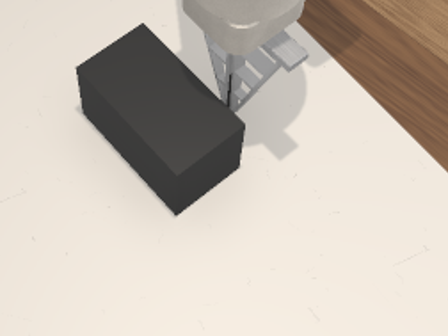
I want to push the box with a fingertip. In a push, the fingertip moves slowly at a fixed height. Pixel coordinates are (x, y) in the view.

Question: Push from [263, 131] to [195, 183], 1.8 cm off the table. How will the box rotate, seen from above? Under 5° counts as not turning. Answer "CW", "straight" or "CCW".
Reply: CW
